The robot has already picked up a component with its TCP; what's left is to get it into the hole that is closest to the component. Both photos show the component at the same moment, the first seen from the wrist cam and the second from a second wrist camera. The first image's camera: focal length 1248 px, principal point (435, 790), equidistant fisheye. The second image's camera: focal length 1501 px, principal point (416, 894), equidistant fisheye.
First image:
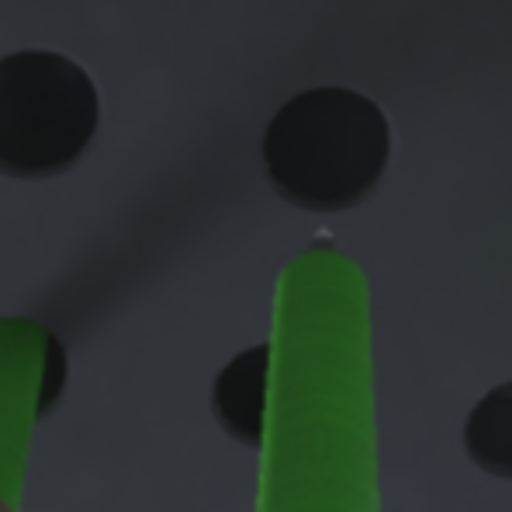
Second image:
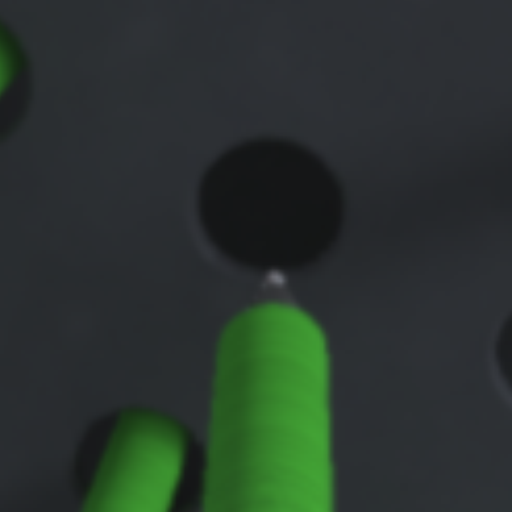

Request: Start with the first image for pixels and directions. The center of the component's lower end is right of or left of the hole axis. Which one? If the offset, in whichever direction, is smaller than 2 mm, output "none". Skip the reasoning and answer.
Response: Left

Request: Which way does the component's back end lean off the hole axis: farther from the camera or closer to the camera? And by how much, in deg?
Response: 2 deg closer

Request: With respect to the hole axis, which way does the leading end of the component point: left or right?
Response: Right

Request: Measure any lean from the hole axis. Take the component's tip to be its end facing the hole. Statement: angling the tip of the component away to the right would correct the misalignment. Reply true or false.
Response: false

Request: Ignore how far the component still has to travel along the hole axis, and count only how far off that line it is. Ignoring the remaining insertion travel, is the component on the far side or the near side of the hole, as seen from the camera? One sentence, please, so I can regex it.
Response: It is on the far side.

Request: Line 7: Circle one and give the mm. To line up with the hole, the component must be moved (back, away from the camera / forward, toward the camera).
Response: Forward, toward the camera, 1.7 mm
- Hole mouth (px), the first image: (328, 148)
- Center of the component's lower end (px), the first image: (323, 232)
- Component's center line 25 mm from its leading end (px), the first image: (321, 333)
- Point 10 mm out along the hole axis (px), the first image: (336, 175)
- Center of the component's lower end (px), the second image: (274, 276)
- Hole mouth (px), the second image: (267, 212)
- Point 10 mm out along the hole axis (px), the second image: (256, 245)
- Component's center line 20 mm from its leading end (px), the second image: (271, 375)
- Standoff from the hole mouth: 22.1 mm
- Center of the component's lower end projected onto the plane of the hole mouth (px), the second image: (296, 198)
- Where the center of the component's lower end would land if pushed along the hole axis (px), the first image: (307, 166)

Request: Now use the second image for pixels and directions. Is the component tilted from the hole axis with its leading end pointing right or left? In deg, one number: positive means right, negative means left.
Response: -6
